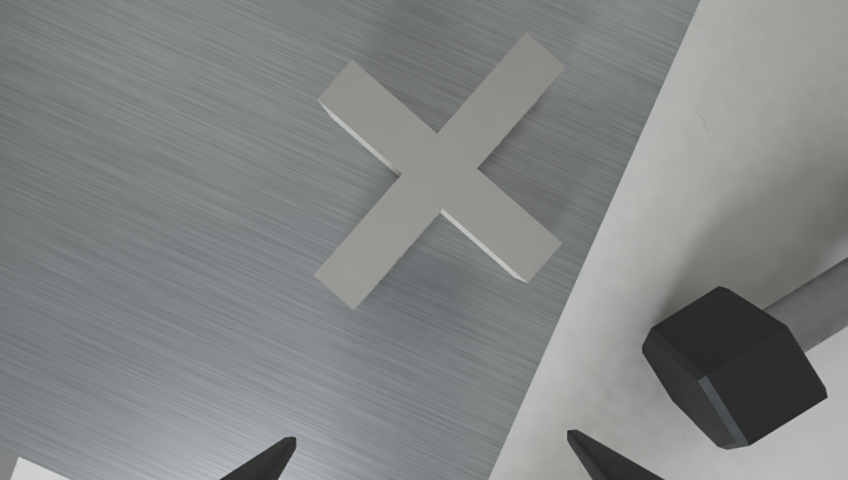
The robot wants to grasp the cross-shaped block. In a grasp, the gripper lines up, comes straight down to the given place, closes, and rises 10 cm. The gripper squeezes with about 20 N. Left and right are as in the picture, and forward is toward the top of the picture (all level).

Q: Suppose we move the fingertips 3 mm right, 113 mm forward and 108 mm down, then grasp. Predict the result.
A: A finger hits the cross-shaped block on the way in.
